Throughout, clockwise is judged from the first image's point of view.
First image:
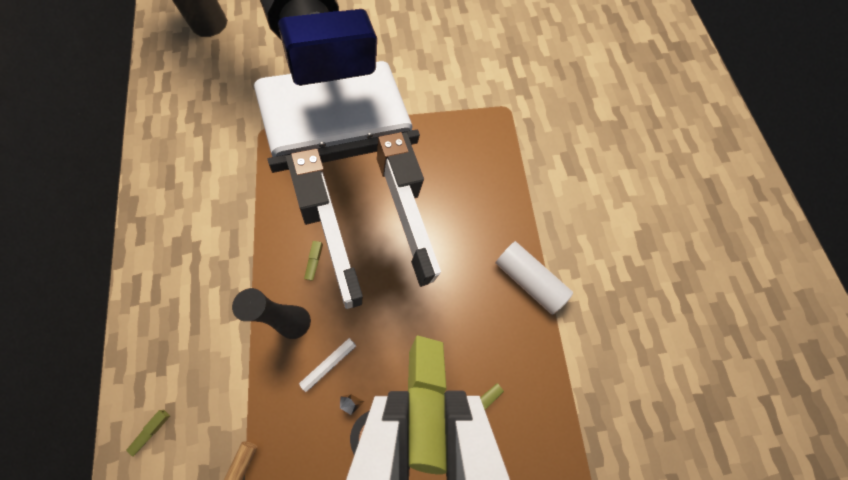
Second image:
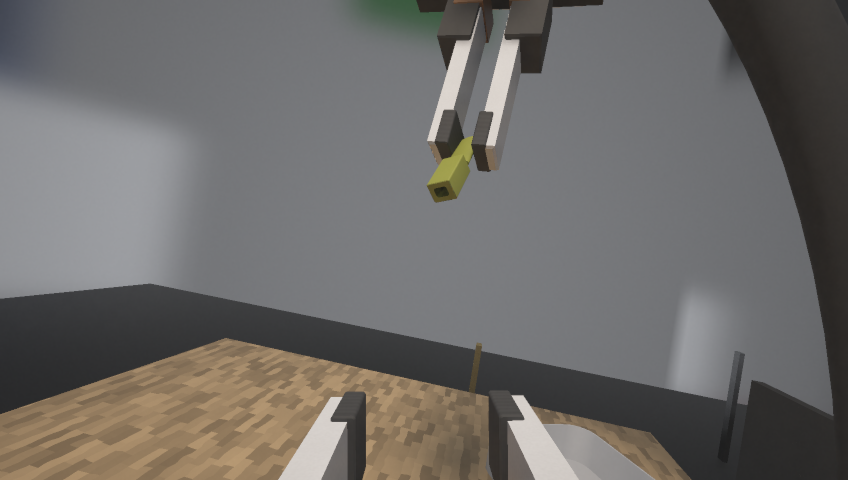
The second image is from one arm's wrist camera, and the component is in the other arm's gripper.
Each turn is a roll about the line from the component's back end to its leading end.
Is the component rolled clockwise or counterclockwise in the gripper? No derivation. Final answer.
clockwise
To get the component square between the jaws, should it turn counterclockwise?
yes
